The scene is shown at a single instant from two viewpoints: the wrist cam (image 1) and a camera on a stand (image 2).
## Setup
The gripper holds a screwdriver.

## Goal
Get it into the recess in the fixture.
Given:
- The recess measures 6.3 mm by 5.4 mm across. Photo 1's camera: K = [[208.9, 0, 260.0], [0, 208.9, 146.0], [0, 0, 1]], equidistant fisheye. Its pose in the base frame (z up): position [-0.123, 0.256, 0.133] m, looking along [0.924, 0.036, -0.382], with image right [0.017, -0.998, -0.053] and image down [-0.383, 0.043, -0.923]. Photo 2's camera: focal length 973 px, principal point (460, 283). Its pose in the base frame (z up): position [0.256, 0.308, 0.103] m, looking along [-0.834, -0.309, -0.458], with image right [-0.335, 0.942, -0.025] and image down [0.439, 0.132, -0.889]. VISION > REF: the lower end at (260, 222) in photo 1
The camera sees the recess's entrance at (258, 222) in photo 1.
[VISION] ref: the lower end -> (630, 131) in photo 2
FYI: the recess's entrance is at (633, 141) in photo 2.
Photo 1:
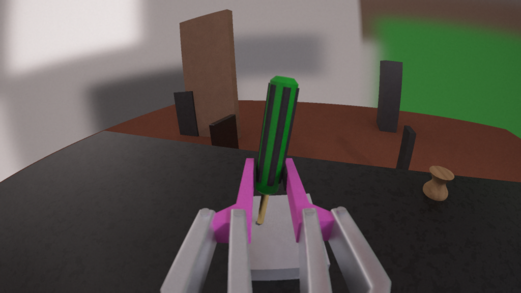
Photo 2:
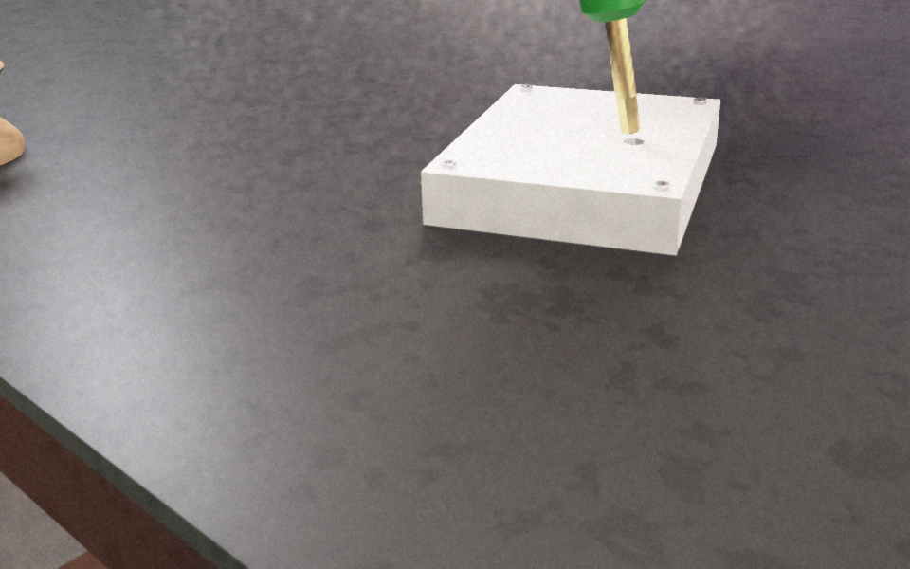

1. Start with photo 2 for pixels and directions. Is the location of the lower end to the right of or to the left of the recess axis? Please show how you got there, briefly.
Lower end at (630, 131), recess at (633, 141)
Gap along the axis ≈ 2.3 mm
Pushed straight in, it lands at (630, 139)
Its miss has a component of 3.4 px to the left
Scale that way ≈ 3.7 px/mm
Offset = 3.4 / 3.7 = 0.9 mm
Answer: left

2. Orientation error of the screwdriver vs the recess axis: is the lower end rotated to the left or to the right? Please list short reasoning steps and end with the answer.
Lower end at (630, 131)
30 mm back along its center line: (615, 21)
If it were straight, that would be at (637, 20)
The difference has a component of 21.4 px to the left
At about 3.88 px/mm, that's 21.4 / 3.88 = 5.5 mm
Its top leans asin(5.5 / 30) = 11° that way, so its lower end points to the right
Answer: right

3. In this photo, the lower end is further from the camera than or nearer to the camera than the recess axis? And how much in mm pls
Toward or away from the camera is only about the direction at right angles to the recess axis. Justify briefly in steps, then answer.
Photo 2: lower end at (630, 131), recess at (633, 141)
Photo 1: lower end at (260, 222), recess at (258, 222)
Let g be the gap along the axis, d the offset away from photo 2's camera, and s the offset to the right in photo 2
s ≈ -0.9 mm
In photo 2 it looks 2.7 mm out along the axis: 0.95 g + 0.32 d = 2.7
In photo 1 it looks 0.5 mm out along the axis: 0.73 g - 0.68 d - 0.06 s = 0.5
Solving: g = 2.2 mm, d = 1.8 mm
Answer: further, 1.8 mm

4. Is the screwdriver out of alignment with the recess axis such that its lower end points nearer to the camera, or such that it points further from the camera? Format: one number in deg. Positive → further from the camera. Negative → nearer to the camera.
-2
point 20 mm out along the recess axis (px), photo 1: (257, 203)
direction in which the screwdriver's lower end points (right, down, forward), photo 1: [-0.13, 0.92, 0.38]
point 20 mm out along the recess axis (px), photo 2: (638, 69)
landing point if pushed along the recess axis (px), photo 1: (260, 224)

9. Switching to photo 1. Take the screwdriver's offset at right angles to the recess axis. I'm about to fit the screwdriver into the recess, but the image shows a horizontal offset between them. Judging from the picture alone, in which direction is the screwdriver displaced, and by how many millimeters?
Right, 1.1 mm.

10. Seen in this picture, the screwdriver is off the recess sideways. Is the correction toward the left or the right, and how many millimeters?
Toward the left, 1.1 mm

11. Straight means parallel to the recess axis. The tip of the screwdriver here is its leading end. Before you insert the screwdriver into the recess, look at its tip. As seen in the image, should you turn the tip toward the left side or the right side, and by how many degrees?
The right side, 11 degrees

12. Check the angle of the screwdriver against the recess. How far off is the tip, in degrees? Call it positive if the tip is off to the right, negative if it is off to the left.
-11°
